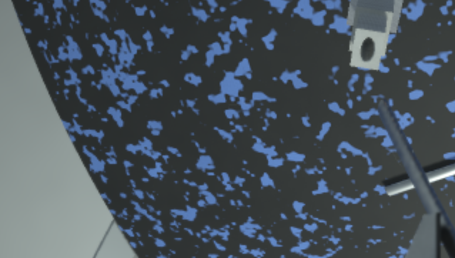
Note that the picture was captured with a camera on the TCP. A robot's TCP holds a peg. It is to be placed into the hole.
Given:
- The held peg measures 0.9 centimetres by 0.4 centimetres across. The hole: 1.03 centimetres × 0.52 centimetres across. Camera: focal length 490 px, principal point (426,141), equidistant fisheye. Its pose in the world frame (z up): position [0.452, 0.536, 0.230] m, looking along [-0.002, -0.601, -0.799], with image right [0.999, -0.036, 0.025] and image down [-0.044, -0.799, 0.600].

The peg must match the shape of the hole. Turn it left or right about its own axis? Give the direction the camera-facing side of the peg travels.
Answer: Right
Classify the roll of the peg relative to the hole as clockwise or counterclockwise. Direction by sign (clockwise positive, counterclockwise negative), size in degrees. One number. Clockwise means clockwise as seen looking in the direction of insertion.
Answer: -13
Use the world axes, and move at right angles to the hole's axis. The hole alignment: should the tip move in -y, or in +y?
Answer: +y
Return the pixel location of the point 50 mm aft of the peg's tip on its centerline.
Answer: (440,221)
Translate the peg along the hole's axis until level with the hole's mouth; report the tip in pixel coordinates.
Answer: (386,69)
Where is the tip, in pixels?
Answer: (383,108)
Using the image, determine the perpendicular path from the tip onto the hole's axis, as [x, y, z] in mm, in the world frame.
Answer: [-6.6, 8.9, 0.0]
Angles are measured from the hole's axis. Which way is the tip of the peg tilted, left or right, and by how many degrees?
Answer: Left, 21 degrees
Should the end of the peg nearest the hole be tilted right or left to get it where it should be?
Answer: right
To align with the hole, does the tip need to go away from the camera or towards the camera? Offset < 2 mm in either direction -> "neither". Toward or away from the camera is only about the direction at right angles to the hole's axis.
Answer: Towards
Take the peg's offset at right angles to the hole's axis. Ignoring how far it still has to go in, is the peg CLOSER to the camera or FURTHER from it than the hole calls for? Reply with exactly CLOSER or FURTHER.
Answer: FURTHER
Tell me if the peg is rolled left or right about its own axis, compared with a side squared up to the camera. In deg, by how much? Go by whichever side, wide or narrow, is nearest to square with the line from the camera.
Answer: Right, 18 degrees
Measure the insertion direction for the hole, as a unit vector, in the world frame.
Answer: [0.00, 0.00, -1.00]
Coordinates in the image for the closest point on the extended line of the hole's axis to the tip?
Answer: (360,86)
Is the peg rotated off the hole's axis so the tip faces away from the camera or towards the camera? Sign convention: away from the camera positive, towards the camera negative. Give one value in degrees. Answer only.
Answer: -4
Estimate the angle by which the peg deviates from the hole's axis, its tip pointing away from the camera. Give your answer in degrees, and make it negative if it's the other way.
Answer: -4
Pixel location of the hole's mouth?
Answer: (367,49)
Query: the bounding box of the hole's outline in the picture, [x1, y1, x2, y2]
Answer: [360, 37, 374, 61]
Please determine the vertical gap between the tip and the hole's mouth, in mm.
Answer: 27.5 mm
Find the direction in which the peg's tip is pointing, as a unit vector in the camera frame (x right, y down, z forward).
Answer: [-0.37, -0.66, 0.66]
